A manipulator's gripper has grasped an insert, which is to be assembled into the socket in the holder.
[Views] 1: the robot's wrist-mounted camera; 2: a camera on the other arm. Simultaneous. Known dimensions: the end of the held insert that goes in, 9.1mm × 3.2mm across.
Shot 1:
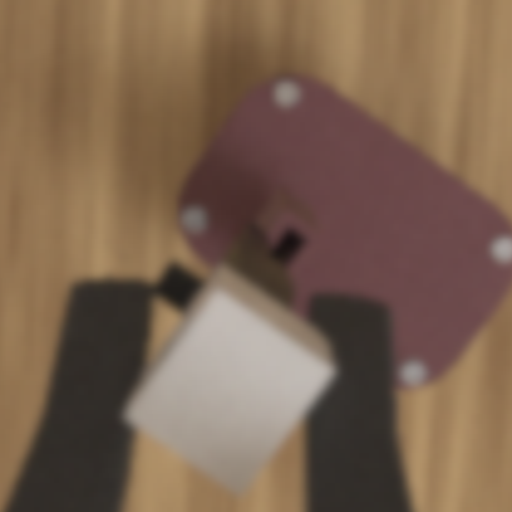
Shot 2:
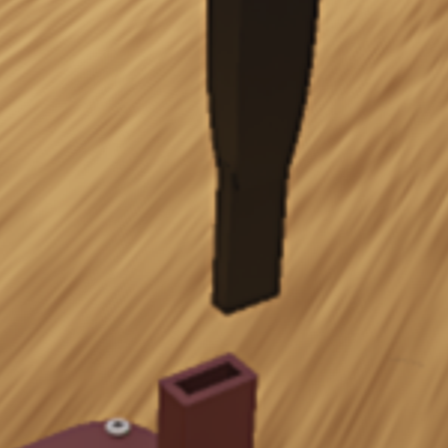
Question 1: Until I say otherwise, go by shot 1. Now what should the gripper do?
Move the insert 5.6 mm to the right and 3.1 mm toward the bottom of the picture. Then guide it straight in.
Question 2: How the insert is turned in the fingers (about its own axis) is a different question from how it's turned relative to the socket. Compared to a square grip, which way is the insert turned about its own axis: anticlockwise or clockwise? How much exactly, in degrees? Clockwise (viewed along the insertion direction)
31.3 deg clockwise
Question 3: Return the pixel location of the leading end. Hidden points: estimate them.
(239, 254)
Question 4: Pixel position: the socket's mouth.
(279, 258)
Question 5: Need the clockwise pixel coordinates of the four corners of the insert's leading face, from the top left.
(249, 222), (267, 235), (230, 286), (211, 273)
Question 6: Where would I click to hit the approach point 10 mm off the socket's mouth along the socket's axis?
(280, 269)
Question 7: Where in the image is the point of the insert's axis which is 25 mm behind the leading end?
(237, 285)
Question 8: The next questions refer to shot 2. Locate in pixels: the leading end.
(245, 301)
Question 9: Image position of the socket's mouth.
(208, 378)
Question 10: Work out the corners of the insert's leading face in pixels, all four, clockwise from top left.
(212, 305), (264, 286), (278, 297), (225, 316)
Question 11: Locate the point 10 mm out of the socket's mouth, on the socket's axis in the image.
(211, 319)
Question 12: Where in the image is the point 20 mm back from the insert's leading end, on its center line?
(253, 167)
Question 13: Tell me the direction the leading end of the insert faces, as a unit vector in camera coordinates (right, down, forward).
[-0.03, 0.82, 0.57]
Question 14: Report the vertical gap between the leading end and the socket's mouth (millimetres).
16.3
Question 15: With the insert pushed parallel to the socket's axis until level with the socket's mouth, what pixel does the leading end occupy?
(239, 399)
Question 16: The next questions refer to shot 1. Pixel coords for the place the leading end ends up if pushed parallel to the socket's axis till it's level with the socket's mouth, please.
(240, 238)
